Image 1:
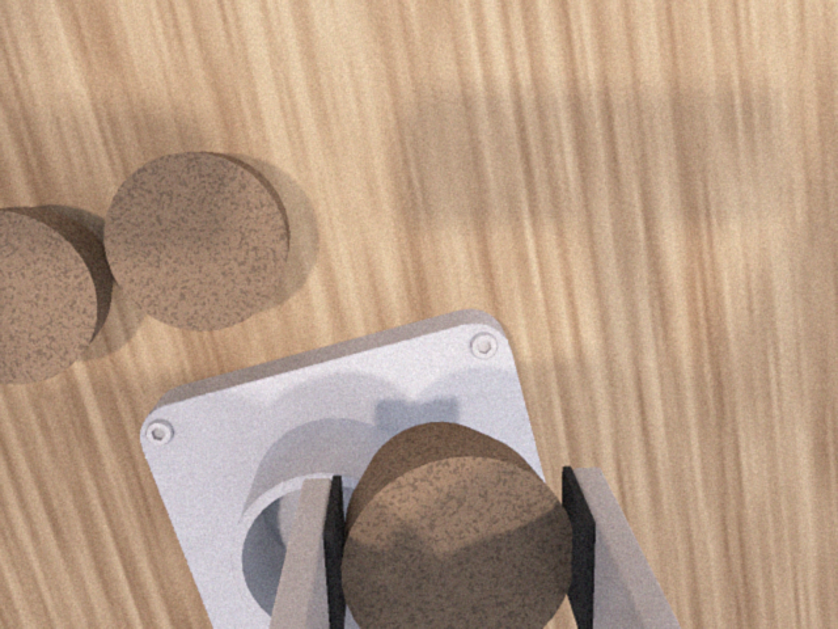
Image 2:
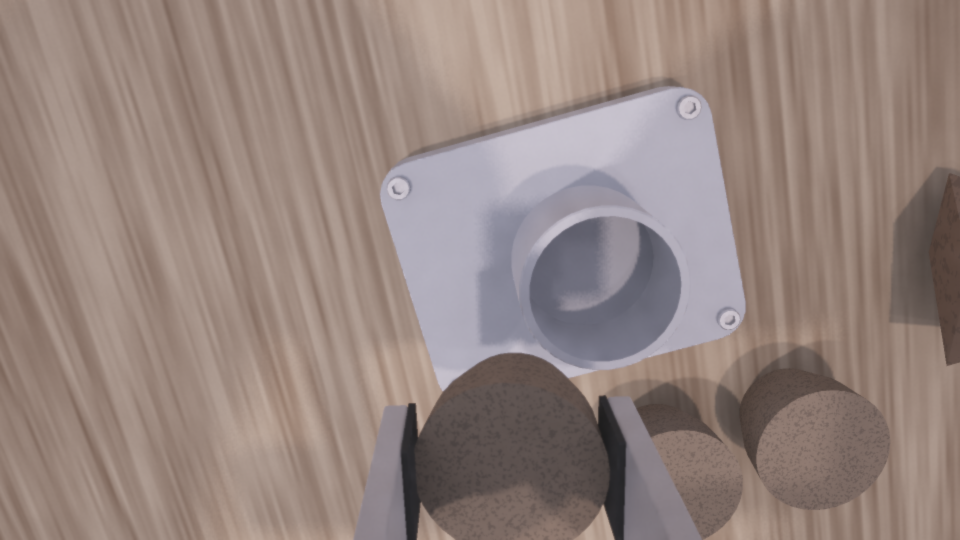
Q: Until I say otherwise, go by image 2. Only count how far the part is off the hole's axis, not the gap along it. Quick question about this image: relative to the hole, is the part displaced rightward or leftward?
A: It's displaced leftward.

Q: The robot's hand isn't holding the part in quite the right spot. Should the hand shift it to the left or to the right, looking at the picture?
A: It should shift it to the right.

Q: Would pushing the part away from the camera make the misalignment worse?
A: Yes

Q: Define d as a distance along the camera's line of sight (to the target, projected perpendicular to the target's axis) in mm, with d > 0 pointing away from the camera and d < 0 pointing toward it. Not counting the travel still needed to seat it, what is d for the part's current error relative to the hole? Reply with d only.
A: 14.0

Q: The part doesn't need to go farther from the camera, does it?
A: No, it doesn't.

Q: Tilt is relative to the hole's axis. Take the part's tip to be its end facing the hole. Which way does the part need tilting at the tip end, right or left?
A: Left

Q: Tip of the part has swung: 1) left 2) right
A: 2

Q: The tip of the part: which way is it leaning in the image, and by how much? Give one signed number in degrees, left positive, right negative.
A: -6°
